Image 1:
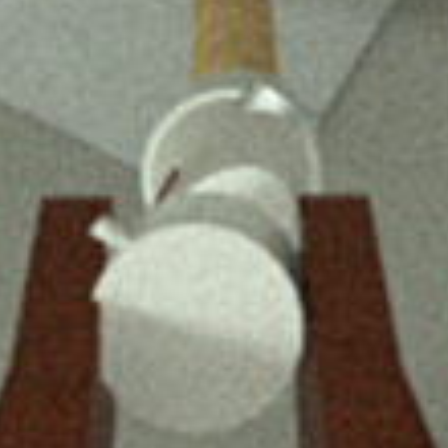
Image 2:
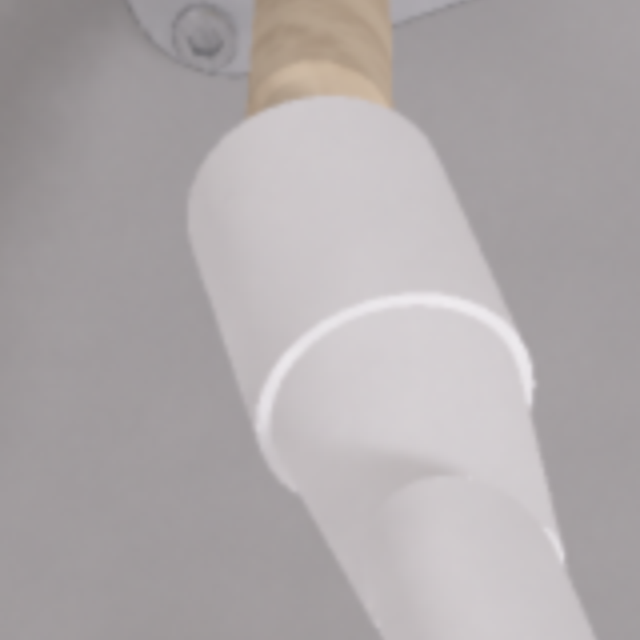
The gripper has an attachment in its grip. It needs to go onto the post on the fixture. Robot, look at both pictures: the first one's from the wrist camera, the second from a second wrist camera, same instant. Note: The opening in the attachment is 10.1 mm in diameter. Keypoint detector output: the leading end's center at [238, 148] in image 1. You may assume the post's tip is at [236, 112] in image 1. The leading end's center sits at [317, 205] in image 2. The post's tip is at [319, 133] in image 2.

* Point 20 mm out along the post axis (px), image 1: [240, 186]
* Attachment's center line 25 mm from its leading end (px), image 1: [229, 185]
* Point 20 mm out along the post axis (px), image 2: [316, 285]
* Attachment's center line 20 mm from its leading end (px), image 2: [395, 401]
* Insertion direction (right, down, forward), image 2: [-0.15, -0.64, 0.76]
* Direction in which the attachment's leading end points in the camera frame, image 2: [-0.36, -0.70, 0.61]
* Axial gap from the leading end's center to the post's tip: 10.0 mm
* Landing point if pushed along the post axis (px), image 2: [318, 132]
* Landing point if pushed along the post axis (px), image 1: [236, 113]

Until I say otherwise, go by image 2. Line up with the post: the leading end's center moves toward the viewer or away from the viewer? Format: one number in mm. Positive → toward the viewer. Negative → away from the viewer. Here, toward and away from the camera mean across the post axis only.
-0.1

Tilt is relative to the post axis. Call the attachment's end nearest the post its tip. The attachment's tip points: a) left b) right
a

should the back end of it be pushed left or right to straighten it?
left

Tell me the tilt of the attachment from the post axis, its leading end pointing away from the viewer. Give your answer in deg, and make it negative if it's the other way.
-6.5

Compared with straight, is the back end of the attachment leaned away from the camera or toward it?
Away from the camera
